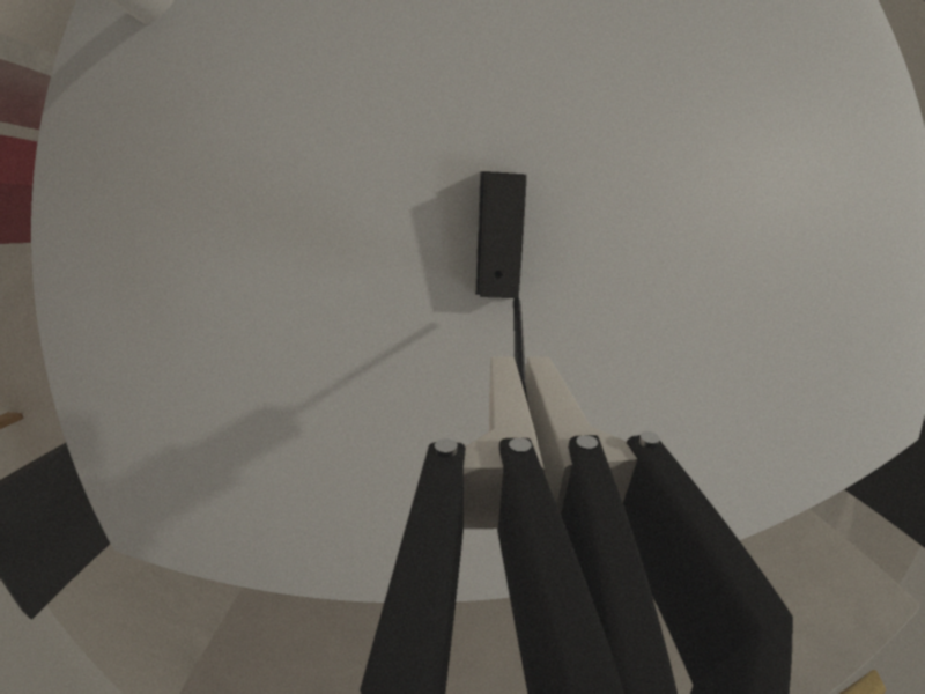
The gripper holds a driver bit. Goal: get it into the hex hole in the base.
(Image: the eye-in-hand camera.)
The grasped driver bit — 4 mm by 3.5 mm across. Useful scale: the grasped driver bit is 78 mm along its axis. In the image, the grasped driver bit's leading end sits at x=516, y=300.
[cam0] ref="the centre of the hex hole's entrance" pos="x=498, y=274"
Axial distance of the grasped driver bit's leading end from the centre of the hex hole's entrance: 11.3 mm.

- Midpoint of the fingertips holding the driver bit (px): x=518, y=382
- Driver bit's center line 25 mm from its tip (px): x=518, y=324
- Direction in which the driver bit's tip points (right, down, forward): [0.10, -0.51, 0.86]
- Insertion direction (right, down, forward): [0.00, -0.36, 0.93]
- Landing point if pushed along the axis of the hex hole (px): x=514, y=295
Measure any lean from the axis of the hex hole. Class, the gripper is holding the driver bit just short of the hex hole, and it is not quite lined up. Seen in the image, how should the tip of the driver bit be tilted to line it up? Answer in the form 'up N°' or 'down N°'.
down 10°
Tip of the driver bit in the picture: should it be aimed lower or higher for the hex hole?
lower
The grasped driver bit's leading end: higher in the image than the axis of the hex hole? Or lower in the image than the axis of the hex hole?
Lower
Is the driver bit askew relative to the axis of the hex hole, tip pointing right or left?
Right
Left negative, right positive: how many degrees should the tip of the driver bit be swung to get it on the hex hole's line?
-6°
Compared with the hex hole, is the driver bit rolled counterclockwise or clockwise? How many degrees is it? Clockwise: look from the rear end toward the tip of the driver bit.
Hard to tell from this view: probably between 23° clockwise and 13° counterclockwise. I'd look again from closer, or from another side.
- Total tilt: 11°
